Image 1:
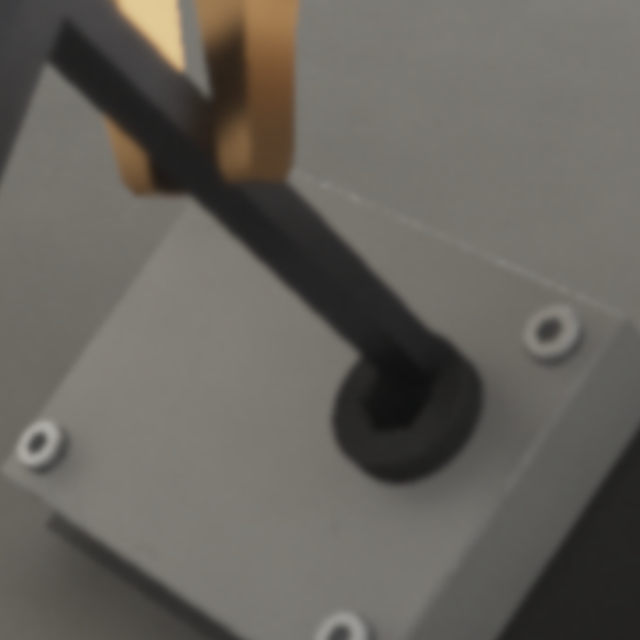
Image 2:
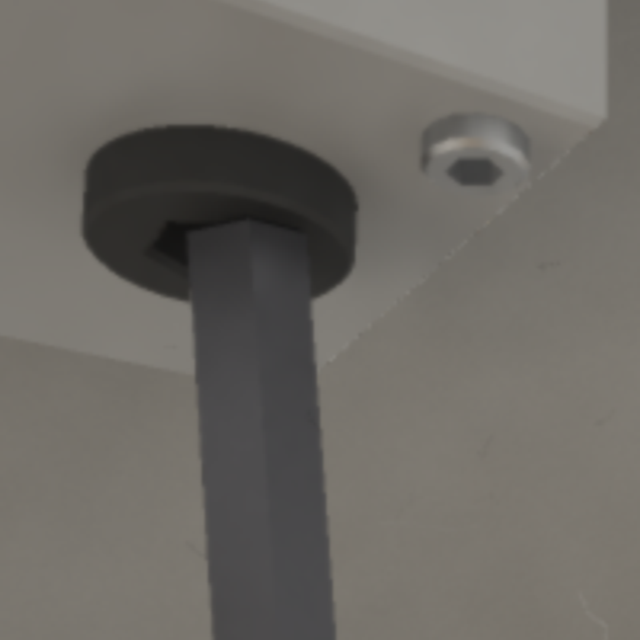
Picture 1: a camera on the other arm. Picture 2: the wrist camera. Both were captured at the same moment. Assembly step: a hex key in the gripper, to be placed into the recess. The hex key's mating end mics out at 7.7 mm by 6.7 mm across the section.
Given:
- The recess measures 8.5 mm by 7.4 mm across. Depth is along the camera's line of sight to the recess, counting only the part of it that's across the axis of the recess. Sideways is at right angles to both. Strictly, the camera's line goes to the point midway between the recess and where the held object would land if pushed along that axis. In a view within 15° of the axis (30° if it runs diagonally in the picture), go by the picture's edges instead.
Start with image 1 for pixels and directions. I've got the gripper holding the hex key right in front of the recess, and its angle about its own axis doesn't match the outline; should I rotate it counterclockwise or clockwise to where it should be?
Rotate it 18° clockwise.
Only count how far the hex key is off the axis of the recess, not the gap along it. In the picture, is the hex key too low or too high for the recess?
It's too high in the picture.
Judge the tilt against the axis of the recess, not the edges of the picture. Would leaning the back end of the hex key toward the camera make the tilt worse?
Yes
